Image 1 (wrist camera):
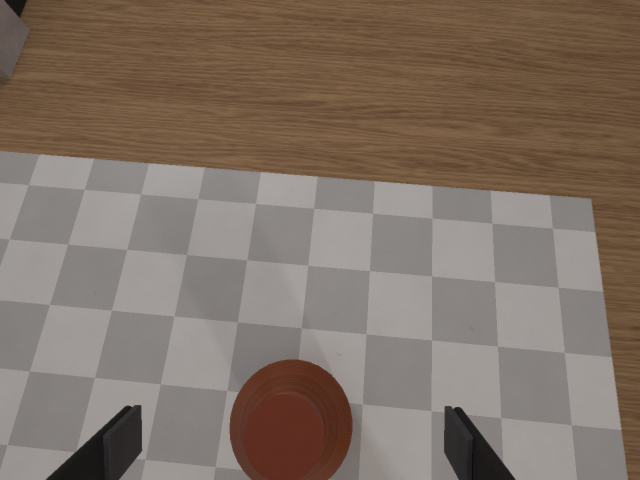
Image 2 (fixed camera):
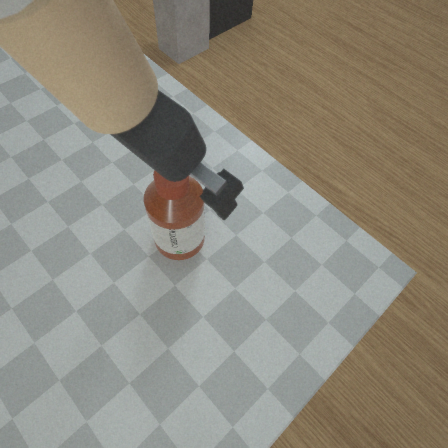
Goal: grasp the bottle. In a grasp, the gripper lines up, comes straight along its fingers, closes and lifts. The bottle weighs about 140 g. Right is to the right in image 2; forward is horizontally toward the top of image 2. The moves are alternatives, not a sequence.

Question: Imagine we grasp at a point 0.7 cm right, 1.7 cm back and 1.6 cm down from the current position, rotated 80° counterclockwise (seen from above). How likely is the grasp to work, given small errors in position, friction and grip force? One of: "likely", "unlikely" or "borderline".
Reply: unlikely

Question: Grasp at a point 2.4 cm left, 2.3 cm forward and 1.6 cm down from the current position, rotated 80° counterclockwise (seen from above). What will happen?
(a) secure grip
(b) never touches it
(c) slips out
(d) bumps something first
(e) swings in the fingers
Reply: b

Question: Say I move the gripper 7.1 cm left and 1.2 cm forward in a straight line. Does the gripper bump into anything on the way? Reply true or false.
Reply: false

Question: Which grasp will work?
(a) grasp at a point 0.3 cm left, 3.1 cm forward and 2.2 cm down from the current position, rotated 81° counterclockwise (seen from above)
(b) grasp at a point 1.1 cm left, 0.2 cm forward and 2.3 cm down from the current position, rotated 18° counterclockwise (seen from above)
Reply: (b)

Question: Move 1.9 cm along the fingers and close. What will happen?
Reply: It's held firmly, and lifts cleanly.

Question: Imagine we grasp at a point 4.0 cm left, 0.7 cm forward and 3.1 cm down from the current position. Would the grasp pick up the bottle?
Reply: No

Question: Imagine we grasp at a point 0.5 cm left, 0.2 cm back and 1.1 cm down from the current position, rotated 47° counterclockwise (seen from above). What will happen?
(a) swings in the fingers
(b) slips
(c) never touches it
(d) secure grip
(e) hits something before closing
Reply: d

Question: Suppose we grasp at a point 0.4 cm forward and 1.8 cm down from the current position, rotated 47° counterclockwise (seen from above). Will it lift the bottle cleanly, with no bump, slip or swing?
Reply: Yes.

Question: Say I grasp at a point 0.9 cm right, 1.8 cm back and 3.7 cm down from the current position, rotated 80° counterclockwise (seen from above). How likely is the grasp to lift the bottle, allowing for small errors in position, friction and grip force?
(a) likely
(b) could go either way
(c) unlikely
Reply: c

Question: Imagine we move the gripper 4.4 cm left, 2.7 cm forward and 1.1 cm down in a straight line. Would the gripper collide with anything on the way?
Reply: Yes
